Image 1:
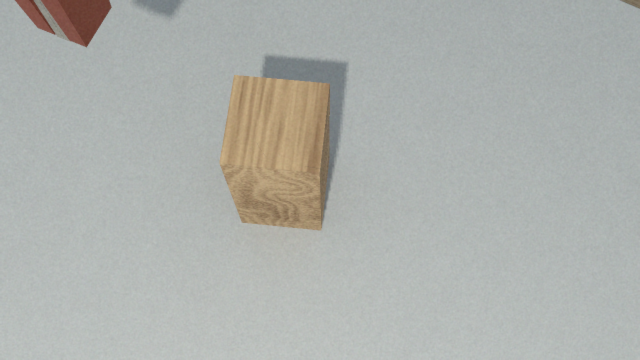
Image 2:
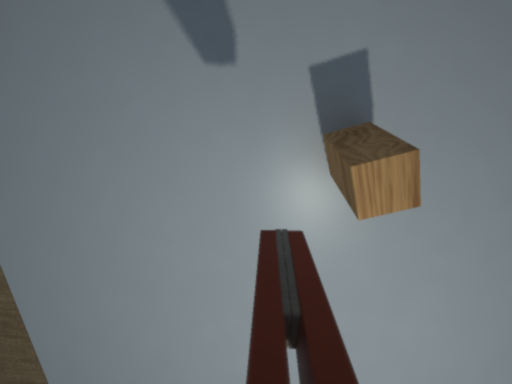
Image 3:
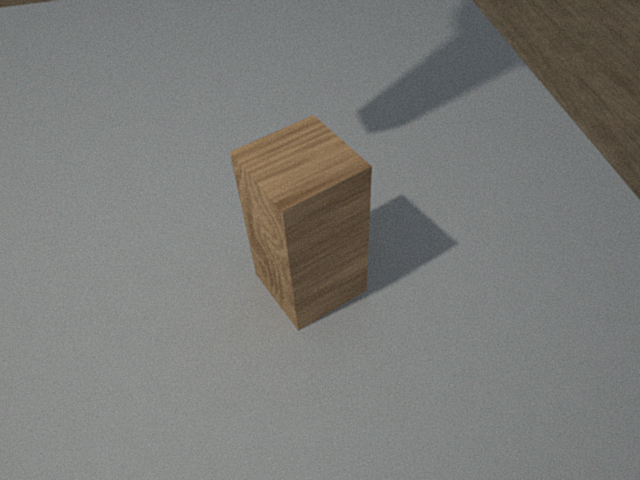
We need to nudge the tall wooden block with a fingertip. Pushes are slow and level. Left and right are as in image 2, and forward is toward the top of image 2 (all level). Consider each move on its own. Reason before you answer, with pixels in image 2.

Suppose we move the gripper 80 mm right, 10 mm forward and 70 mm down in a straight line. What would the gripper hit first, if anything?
Path of the gripper's tip: (280, 243) to (401, 163)
Height above the table: 108 mm to 38 mm
After 61 mm, a finger hits the tall wooden block at (355, 201).
Answer: The tall wooden block

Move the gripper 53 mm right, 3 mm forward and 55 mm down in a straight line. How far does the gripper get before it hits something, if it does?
Path of the gripper's tip: (280, 243) to (364, 183)
Height above the table: 108 mm to 53 mm
After 55 mm, a finger hits the tall wooden block at (353, 184).
Answer: About 55 mm
